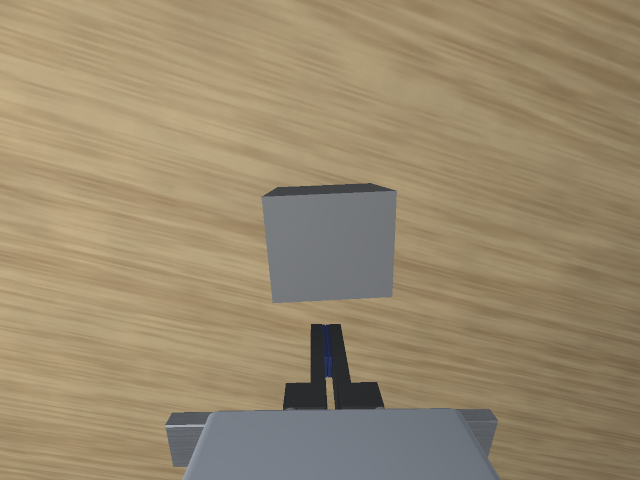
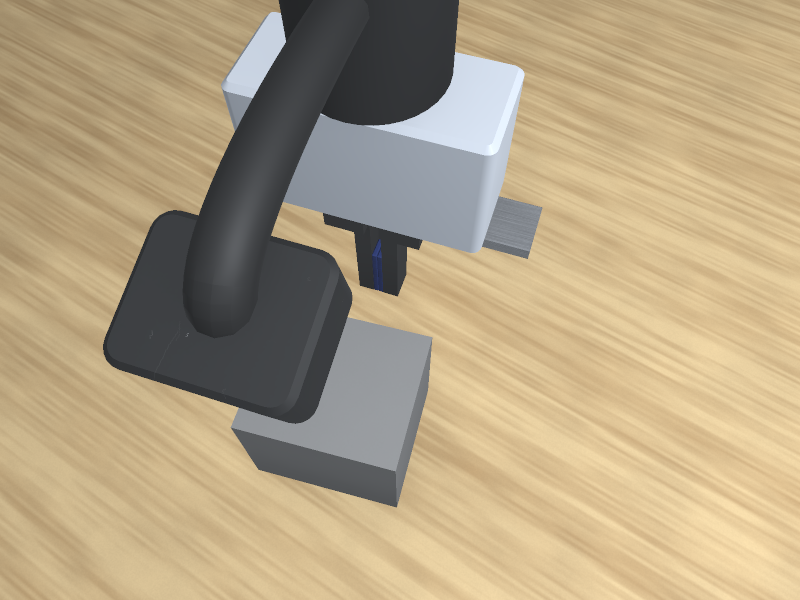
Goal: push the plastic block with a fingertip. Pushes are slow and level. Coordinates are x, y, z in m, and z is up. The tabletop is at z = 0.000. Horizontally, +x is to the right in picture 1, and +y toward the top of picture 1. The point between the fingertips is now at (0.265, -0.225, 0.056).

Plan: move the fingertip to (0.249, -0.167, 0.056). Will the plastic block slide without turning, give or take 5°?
No

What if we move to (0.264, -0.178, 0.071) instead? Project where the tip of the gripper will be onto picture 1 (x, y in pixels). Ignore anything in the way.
(325, 276)

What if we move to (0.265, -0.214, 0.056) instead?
(325, 318)

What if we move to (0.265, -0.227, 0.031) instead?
(323, 314)
